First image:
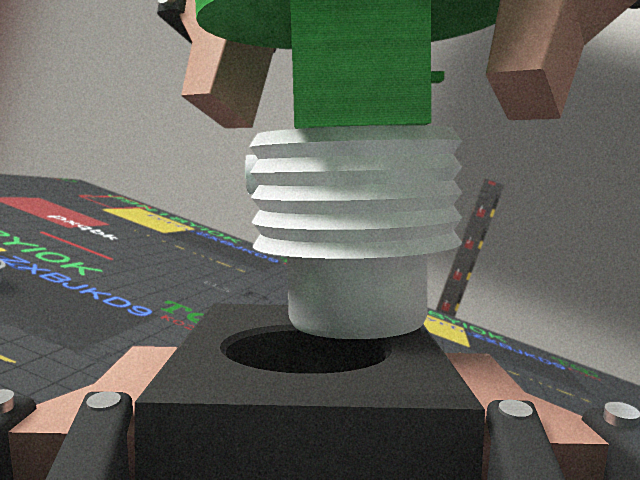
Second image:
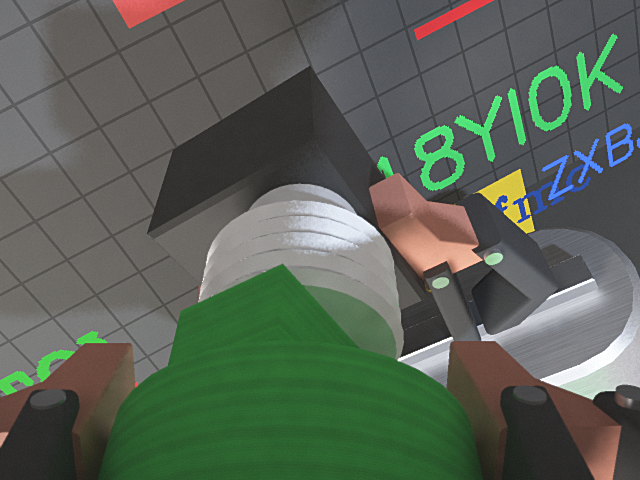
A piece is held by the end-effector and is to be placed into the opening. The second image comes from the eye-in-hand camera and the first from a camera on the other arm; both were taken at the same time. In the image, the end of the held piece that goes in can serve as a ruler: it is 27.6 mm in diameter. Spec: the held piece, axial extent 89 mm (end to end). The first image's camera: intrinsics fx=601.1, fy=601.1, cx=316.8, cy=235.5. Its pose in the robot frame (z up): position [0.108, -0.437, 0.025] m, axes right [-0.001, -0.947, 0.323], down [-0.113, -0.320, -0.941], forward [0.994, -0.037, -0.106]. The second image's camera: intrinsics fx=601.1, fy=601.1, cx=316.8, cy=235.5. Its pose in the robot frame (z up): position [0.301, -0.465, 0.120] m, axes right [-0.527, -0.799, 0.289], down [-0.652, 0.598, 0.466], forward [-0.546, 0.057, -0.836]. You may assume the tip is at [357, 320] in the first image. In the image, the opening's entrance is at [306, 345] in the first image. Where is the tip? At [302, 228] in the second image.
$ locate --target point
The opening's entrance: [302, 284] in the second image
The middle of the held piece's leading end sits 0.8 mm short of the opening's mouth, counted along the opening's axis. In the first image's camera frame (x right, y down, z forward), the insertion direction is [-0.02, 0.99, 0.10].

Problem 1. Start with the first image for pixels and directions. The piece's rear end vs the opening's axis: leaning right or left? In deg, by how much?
3 degrees left
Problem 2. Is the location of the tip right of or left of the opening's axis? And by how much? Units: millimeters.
9.5 mm right
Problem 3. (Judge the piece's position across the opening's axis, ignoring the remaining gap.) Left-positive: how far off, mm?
-9.5 mm
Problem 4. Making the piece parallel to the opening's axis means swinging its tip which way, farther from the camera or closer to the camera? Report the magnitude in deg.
1 degree closer
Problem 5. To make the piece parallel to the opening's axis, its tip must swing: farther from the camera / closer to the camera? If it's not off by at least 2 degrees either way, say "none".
none
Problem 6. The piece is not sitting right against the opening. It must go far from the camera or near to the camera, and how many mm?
Near to the camera, by 16.0 mm.
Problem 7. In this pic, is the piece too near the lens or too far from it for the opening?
Too far
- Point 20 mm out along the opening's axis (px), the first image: [308, 231]
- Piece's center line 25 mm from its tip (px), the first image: [355, 195]
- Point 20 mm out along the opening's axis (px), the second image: [303, 343]
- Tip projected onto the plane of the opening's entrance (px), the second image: [302, 226]
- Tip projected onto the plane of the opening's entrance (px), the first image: [357, 324]
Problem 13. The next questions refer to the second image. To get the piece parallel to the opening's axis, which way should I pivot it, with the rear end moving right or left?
Right
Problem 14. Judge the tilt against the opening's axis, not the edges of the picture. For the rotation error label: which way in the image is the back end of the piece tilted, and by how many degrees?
Left, 2°
